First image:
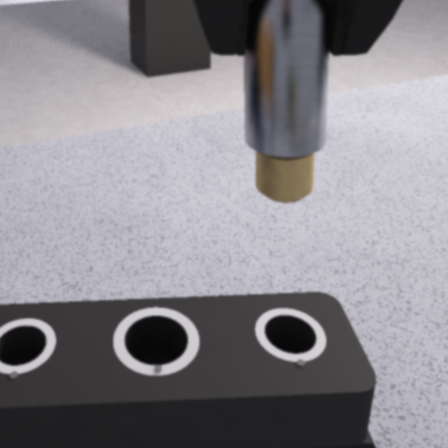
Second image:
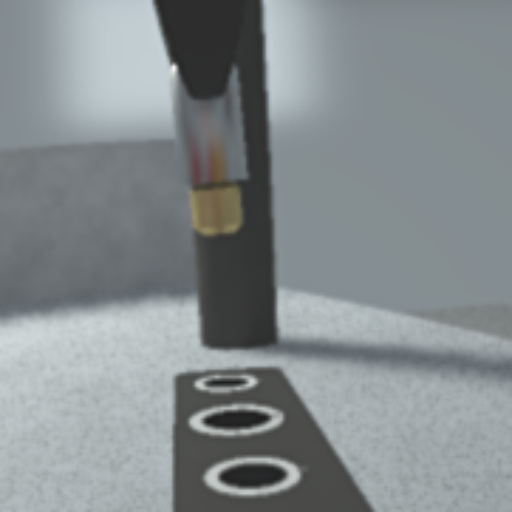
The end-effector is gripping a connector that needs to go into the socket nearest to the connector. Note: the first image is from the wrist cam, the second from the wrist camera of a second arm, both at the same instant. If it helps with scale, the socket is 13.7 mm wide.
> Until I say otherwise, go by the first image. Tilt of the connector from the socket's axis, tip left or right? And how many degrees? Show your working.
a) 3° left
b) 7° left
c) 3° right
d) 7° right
Tip at (283, 193)
30 mm back along its center line: (285, 73)
If it were straight, that would be at (293, 75)
The difference has a component of 8.1 px left
At about 4.65 px/mm, that's 8.1 / 4.65 = 1.7 mm
Its rear end leans asin(1.7 / 30) = 3° that way, so its tip points right
Answer: c
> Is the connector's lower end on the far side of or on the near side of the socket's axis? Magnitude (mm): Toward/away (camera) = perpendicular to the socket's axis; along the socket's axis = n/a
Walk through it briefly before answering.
The first image: tip at (283, 193), socket at (290, 333)
The second image: tip at (218, 232), socket at (226, 382)
Let g be the gap along the axis, d the offset away from the first image's camera, and s the offset to the right in the first image
s ≈ -4.4 mm
In the first image it looks 30.5 mm out along the axis: 0.72 g + 0.69 d + 0.01 s = 30.5
In the second image it looks 0.3 mm across the axis (right is positive): -0.97 d + 0.26 s = 0.3
Solving: g = 43.8 mm, d = -1.5 mm
Answer: Near side, 1.5 mm
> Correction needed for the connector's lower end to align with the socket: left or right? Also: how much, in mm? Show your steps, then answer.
Tip at (283, 193), socket at (290, 333)
Gap along the axis ≈ 43.9 mm
Pushed straight in, it lands at (272, 334)
Its miss has a component of 17.3 px left
Scale that way ≈ 3.9 px/mm
Offset = 17.3 / 3.9 = 4.4 mm
Answer: Right, 4.4 mm
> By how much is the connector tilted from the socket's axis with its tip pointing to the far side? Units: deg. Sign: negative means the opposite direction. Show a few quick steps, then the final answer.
Tip at (283, 193)
30 mm back along its center line: (285, 73)
If it were straight, that would be at (293, 75)
The difference has a component of 1.4 px to the far side
At about 1.5 px/mm, that's 1.4 / 1.5 = 0.9 mm
Its rear end leans asin(0.9 / 30) = 2° that way, so its tip points to the near side
Answer: -2
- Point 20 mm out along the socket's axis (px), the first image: (295, 273)
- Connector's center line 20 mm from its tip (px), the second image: (211, 160)
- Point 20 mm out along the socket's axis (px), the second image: (222, 315)
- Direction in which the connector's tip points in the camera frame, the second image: [0.09, 0.94, 0.33]
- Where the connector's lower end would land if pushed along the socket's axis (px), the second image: (227, 386)
